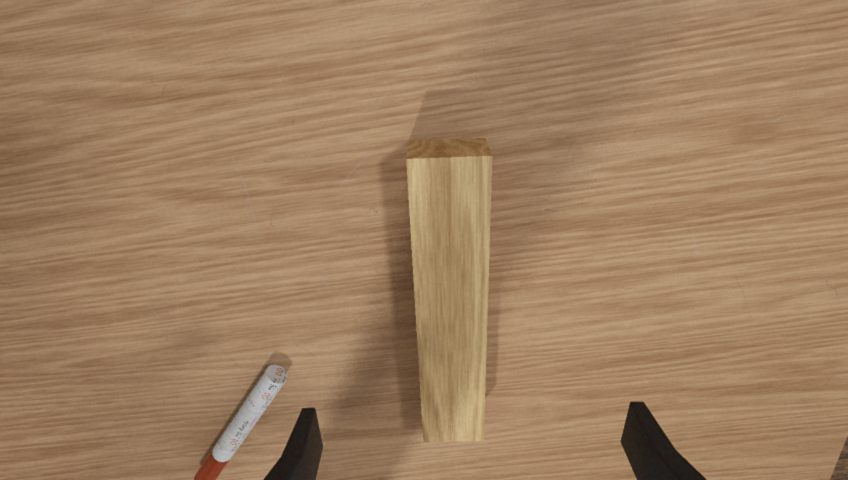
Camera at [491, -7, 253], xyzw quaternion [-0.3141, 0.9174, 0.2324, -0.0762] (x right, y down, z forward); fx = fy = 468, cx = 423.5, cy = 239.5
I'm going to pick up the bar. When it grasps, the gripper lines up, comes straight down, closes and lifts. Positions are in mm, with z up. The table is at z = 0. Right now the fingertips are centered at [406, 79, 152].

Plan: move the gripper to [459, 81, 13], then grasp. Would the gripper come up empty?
Yes.

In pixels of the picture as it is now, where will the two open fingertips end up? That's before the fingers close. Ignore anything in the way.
[287, 177] and [462, 171]
